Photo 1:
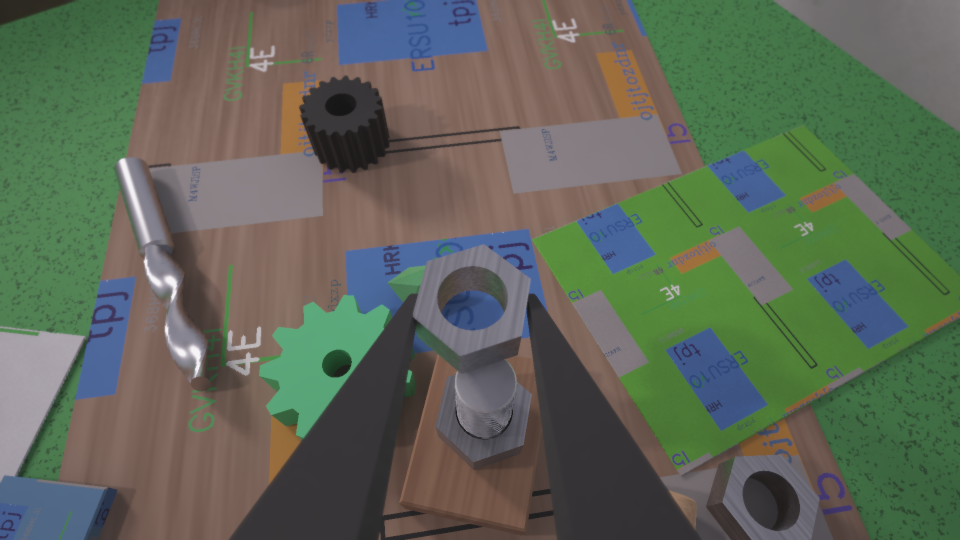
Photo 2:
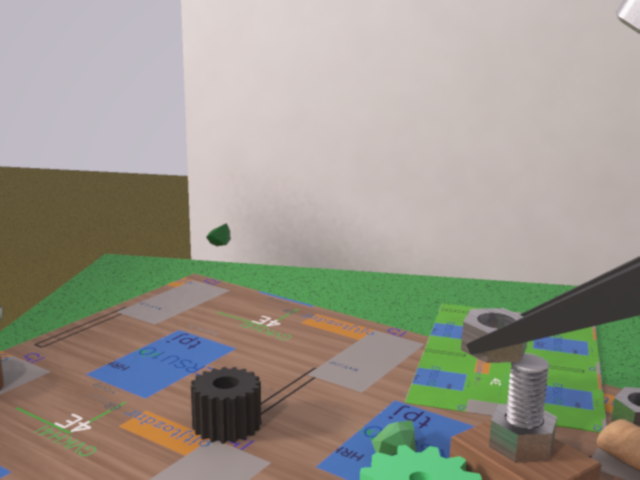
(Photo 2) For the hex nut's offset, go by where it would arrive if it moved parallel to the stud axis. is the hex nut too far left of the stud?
yes

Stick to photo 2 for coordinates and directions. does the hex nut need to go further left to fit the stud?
no

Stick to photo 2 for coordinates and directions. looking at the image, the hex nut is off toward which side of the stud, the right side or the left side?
the left side

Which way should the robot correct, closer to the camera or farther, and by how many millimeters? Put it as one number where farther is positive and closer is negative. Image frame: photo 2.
-4 mm

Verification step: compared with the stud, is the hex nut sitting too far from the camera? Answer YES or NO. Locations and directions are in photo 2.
YES

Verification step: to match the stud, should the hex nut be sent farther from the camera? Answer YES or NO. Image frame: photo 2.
NO
